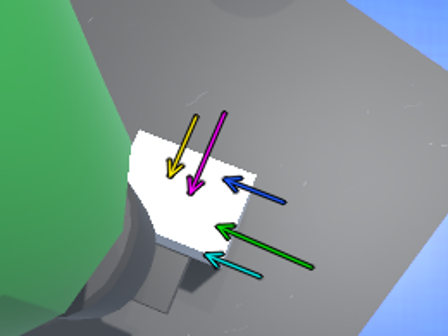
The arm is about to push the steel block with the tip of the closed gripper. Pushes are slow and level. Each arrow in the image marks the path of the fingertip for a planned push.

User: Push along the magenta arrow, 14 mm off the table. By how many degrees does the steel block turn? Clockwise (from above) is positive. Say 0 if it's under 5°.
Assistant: 0
